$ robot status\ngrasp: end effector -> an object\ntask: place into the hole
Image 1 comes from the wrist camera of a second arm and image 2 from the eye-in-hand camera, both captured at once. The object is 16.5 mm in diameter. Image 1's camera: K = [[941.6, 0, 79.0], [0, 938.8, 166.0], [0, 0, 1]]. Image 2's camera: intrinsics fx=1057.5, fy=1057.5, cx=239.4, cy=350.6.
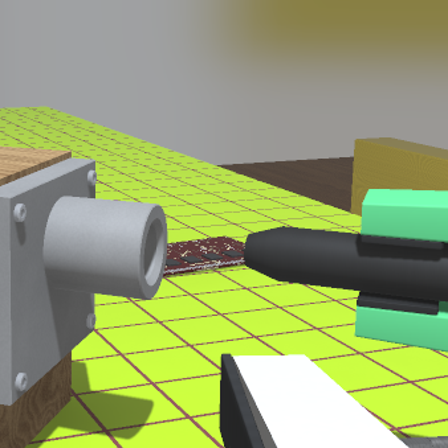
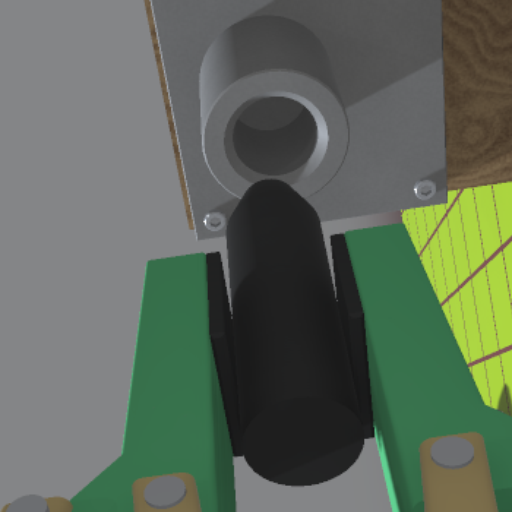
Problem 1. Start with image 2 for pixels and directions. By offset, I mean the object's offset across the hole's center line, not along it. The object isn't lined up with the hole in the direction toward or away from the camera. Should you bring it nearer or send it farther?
Farther
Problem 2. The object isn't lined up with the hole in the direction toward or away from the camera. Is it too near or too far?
Too near
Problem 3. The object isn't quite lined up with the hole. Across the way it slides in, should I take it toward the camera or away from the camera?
away
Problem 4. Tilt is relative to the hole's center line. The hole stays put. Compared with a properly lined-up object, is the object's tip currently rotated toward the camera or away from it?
The tip is rotated 2° toward the camera.
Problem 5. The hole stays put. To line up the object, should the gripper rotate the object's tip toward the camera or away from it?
Rotate the tip 2° away from the camera.
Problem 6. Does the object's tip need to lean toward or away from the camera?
It needs to lean away from the camera.
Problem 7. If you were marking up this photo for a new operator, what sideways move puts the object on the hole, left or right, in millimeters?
Right, 3.1 mm
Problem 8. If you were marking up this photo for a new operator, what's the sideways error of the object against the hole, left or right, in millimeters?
Left, 3.1 mm
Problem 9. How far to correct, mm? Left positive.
-3.1 mm
